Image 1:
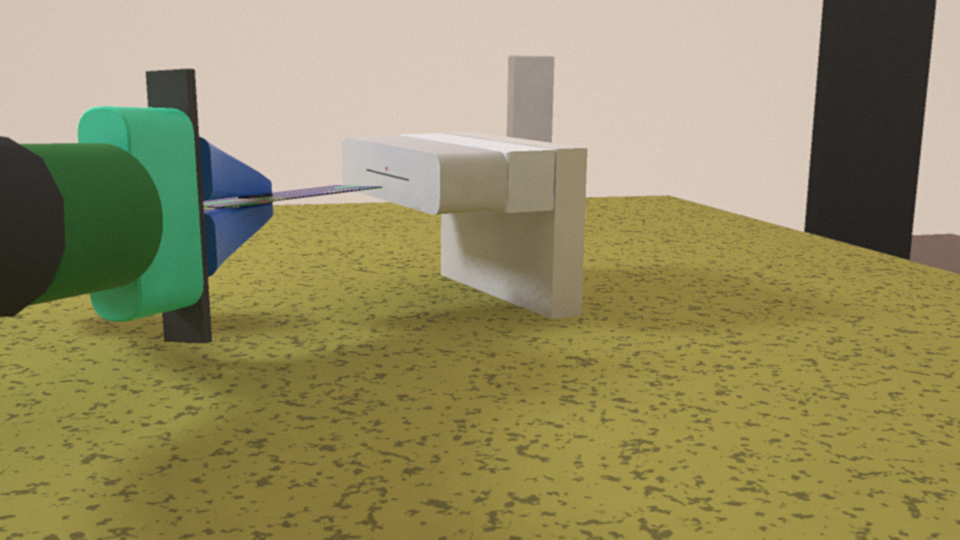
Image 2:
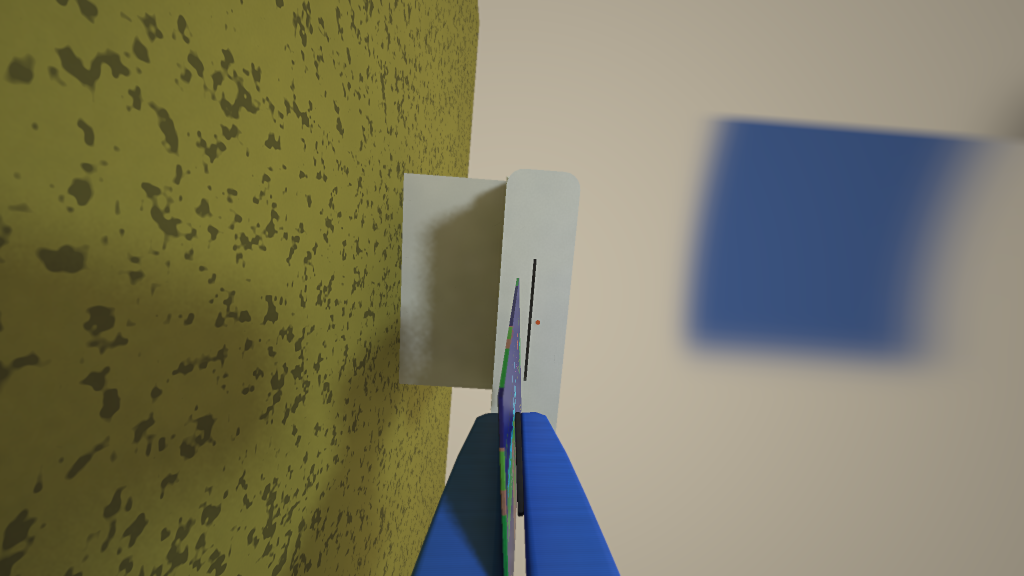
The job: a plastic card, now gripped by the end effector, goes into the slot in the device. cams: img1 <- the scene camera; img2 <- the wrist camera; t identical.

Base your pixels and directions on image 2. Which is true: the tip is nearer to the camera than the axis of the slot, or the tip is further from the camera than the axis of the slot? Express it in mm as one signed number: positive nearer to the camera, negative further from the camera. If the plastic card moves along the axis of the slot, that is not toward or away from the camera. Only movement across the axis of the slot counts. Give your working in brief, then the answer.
Image 2: tip at (519, 345), slot at (529, 321)
Image 1: tip at (357, 186), slot at (386, 174)
Let g be the gap along the axis, d the offset away from image 2's camera, and s the offset to the right in image 2
s ≈ -5.8 mm
In image 2 it looks 8.1 mm out along the axis: 0.26 g + 0.96 d + 0.06 s = 8.1
In image 1 it looks 15.6 mm out along the axis: 0.91 g - 0.41 d + 0.05 s = 15.6
Solving: g = 19.1 mm, d = 3.6 mm
Answer: -3.6
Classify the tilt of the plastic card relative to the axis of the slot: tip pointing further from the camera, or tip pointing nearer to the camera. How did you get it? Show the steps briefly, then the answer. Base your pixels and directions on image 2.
If it were straight, the plastic card would be seen about 18° from end-on
It's seen about 23° from end-on
Its back end leans 23 - 18 = 5° further from the camera, so its tip points nearer to the camera
Answer: Nearer
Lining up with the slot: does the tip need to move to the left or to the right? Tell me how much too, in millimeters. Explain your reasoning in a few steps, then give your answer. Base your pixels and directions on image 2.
Tip at (519, 345), slot at (529, 321)
Gap along the axis ≈ 19.1 mm
Pushed straight in, it lands at (517, 332)
Its miss has a component of 13.4 px to the left
Scale that way ≈ 2.31 px/mm
Offset = 13.4 / 2.31 = 5.8 mm
Answer: Right, 5.8 mm
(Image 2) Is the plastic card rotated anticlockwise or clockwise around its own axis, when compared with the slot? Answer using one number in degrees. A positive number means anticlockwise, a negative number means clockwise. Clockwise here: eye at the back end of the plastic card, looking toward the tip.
5
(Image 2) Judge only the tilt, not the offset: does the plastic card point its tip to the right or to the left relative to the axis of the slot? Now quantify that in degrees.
Right, 4°
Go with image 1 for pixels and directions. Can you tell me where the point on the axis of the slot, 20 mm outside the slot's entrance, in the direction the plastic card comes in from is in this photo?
(352, 176)
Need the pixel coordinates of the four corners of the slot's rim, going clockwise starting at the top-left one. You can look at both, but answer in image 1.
(367, 168), (408, 178), (408, 181), (367, 171)
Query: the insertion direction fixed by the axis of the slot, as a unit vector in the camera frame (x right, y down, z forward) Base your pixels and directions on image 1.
[0.87, -0.09, 0.49]
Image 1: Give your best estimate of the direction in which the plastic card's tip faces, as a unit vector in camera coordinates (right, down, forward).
[0.82, -0.15, 0.55]
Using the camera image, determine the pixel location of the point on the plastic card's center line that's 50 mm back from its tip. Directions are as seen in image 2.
(513, 418)
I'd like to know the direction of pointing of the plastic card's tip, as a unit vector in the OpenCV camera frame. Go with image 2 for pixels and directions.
[0.05, -0.26, 0.96]
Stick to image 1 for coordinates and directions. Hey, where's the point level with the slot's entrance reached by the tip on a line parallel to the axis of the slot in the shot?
(390, 184)
